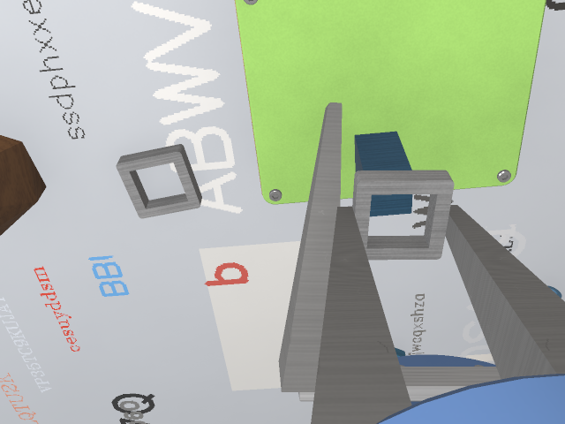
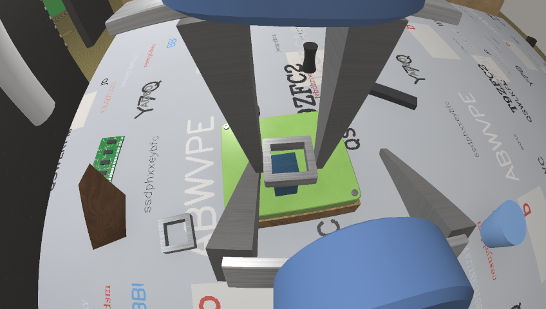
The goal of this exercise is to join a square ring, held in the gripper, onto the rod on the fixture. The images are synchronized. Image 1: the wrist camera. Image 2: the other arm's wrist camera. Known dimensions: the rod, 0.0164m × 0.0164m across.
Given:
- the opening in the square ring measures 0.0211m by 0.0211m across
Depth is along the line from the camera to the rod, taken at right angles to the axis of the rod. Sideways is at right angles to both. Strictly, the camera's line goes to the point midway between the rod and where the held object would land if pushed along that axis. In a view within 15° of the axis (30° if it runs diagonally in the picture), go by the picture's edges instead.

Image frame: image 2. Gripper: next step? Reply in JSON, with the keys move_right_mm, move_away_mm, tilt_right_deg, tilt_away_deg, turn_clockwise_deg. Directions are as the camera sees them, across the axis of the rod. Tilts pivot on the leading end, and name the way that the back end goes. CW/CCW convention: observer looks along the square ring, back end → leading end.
{"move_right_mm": -2.5, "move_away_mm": 2.3, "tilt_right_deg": 1, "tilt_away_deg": -3, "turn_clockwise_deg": -5}
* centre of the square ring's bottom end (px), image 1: (396, 210)
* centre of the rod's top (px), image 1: (388, 196)
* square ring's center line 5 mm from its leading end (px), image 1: (399, 217)
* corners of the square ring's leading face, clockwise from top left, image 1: (354, 170), (448, 169), (435, 246), (349, 247)
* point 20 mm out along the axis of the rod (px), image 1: (399, 230)
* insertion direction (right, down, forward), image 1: [0.00, -0.57, 0.82]
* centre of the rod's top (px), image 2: (284, 164)
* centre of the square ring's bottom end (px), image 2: (288, 164)
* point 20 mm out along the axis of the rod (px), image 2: (285, 147)
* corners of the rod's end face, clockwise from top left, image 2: (270, 155), (294, 152), (299, 173), (274, 177)
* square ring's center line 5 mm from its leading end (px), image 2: (288, 159)
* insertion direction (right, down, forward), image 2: [0.04, 0.52, 0.85]
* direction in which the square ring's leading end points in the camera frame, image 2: [0.04, 0.56, 0.82]
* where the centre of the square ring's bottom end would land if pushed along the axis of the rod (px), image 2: (288, 167)
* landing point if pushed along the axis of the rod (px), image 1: (394, 202)
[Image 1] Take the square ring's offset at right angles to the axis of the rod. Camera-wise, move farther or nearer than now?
Nearer
